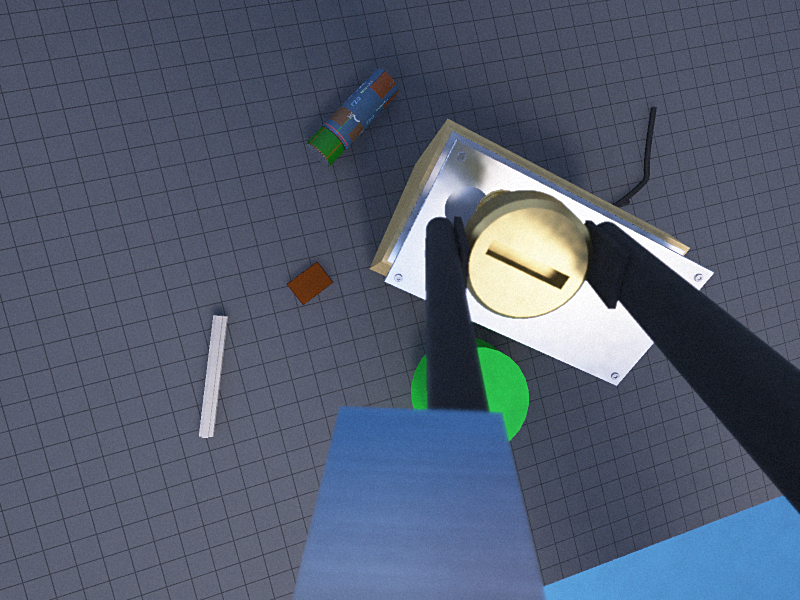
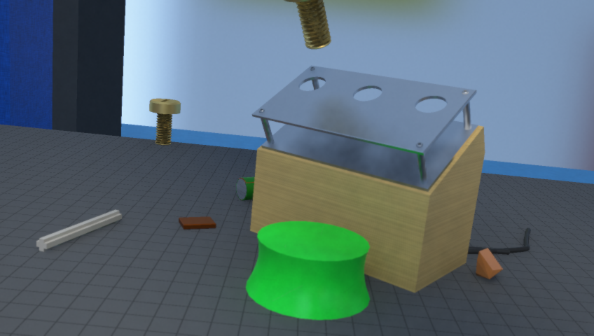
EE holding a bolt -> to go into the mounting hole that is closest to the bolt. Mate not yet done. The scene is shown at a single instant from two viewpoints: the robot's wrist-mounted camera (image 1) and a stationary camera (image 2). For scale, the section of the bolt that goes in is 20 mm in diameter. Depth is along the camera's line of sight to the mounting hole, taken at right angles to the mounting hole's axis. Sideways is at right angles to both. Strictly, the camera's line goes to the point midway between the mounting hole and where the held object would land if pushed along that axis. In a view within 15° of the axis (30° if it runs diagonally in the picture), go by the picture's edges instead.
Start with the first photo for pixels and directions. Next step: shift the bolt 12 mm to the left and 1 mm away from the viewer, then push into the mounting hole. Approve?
Yes. It's already straight, so go ahead.
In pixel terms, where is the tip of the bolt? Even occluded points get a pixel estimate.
[499, 213]
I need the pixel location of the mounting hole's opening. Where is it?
[467, 209]
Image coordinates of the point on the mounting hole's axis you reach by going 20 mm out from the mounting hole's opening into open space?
[471, 222]
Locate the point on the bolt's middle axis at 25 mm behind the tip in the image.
[510, 233]
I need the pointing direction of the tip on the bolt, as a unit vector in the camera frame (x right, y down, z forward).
[0.04, -0.44, 0.90]
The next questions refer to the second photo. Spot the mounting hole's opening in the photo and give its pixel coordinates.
[312, 83]
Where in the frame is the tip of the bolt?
[318, 43]
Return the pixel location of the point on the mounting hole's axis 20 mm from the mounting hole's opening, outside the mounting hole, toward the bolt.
[306, 60]
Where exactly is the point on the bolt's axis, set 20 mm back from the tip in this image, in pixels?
[313, 18]
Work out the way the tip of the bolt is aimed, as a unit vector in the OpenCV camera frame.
[0.21, 0.79, 0.57]
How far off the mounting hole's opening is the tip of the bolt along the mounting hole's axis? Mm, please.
29 mm
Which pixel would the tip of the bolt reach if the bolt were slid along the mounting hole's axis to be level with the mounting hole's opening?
[325, 78]
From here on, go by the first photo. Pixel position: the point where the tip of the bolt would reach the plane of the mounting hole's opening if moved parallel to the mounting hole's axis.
[490, 195]
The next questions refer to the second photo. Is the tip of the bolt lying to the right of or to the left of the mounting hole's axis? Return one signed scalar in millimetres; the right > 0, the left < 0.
11
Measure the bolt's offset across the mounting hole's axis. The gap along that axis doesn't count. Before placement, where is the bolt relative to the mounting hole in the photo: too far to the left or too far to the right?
It's too far to the right.
